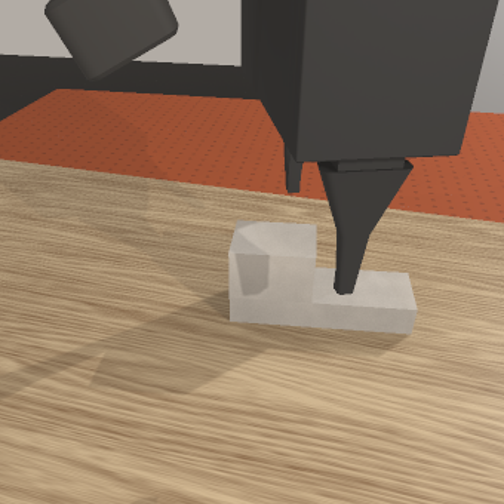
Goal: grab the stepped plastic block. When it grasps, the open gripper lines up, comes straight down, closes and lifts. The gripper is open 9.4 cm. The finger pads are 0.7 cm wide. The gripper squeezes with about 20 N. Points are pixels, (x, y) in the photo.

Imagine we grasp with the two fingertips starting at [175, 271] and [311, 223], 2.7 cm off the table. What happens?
It slips out as the fingers close.
